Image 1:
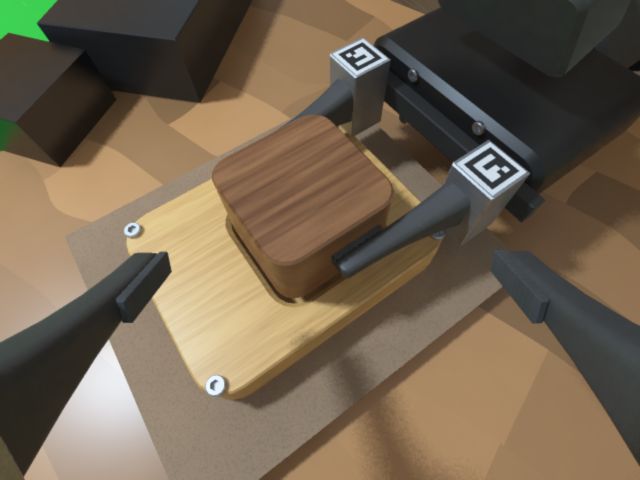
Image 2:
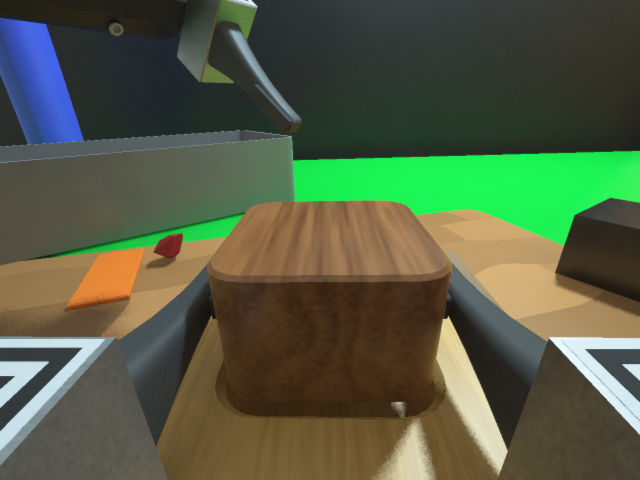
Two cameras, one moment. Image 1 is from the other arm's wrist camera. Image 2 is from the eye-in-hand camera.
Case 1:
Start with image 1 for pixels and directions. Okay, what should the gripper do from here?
It's lined up and straight, so push it straight in.
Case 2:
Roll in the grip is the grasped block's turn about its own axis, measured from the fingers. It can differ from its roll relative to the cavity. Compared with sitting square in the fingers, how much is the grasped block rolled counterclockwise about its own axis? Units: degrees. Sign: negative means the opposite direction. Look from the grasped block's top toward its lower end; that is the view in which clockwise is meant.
0
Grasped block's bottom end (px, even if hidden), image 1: [306, 227]
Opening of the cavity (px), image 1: [306, 227]
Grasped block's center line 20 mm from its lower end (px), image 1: [302, 198]
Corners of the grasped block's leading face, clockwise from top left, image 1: [228, 216], [320, 163], [387, 238], [289, 304]
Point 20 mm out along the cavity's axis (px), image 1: [303, 198]
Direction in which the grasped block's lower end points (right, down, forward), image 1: [0.02, 0.46, 0.89]
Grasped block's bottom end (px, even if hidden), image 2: [329, 331]
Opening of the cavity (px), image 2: [329, 332]
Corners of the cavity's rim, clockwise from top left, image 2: [258, 285], [399, 285], [448, 411], [212, 409]
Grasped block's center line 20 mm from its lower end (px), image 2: [328, 268]
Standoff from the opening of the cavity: 0.3 mm
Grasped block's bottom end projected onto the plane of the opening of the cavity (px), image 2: [329, 332]
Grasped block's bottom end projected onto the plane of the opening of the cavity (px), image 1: [306, 227]
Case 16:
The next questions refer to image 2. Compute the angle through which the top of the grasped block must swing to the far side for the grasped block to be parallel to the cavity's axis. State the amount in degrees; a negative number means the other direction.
0
